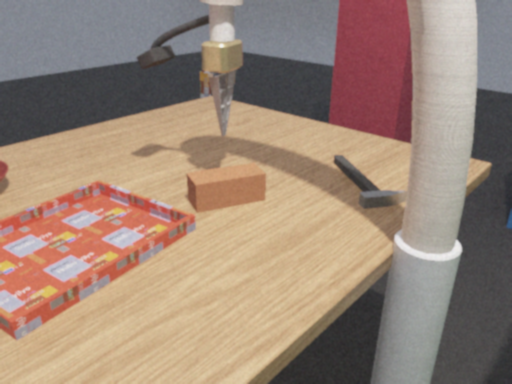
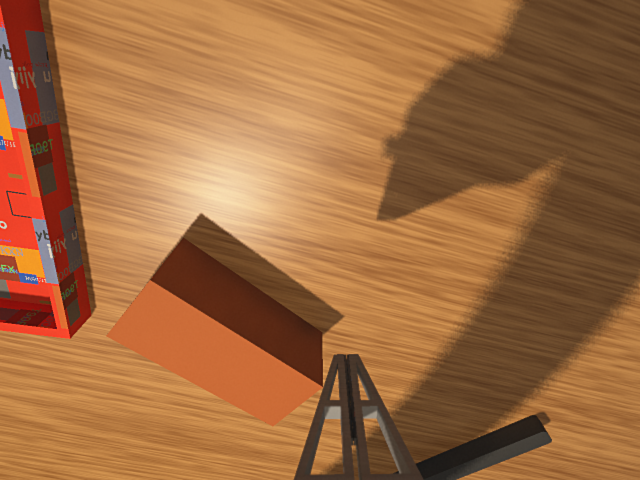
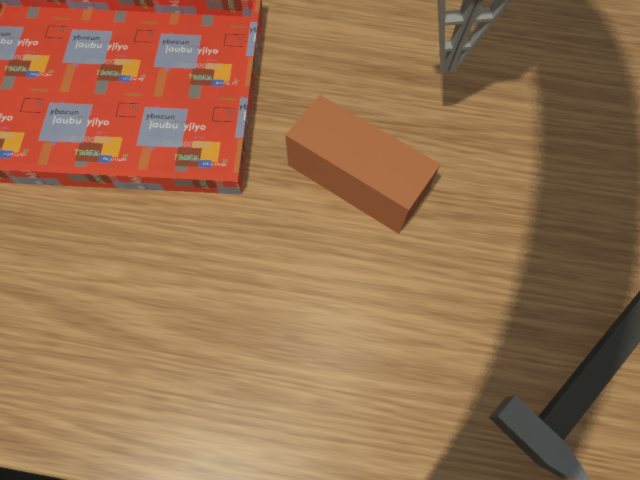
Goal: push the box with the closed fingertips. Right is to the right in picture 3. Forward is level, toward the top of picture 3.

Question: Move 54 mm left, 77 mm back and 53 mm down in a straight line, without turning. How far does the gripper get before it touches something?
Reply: About 79 mm
